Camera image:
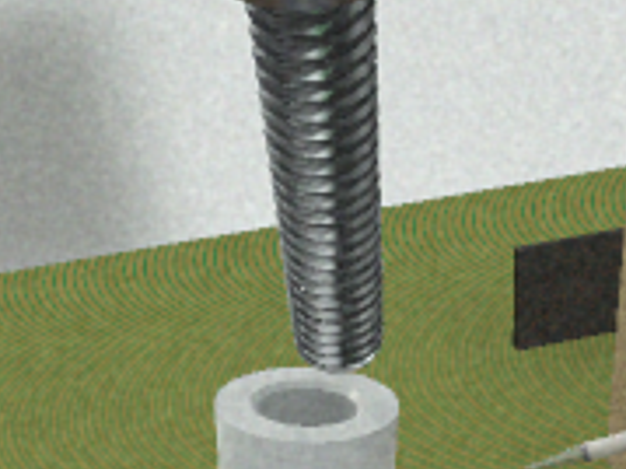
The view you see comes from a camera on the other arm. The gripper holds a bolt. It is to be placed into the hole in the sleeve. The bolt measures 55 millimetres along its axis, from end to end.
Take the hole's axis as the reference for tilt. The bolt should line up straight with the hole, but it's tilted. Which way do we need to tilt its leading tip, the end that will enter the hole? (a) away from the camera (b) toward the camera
b
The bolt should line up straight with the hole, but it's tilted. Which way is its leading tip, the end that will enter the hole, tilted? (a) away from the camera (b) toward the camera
a
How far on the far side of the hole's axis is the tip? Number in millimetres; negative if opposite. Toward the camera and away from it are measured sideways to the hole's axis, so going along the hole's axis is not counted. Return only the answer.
5.0
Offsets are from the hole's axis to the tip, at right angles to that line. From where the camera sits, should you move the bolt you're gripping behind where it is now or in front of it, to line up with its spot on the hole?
In front
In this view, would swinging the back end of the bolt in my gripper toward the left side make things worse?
Yes
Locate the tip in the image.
(339, 340)
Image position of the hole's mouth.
(307, 401)
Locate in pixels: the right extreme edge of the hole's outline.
(358, 403)
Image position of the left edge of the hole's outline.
(256, 400)
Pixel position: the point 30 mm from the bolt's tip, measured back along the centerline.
(321, 121)
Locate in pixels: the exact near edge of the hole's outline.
(306, 423)
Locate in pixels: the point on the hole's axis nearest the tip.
(307, 353)
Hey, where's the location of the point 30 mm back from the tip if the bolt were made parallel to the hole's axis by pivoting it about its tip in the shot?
(345, 67)
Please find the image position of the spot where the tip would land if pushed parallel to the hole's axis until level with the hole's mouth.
(338, 387)
